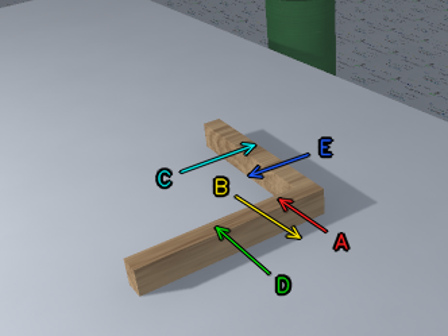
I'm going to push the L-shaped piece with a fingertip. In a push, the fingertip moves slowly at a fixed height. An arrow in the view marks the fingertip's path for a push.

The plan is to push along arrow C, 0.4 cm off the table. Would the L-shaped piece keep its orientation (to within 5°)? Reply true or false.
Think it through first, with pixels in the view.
The push goes from (181, 172) to (254, 145).
In the view, it goes mostly right.
The center of mass is at (243, 197). Projected to the push's height, it's at (244, 204).
The push's line passes above the center of mass.
Pushing right, above the center of mass, turns it clockwise.
Answer: false
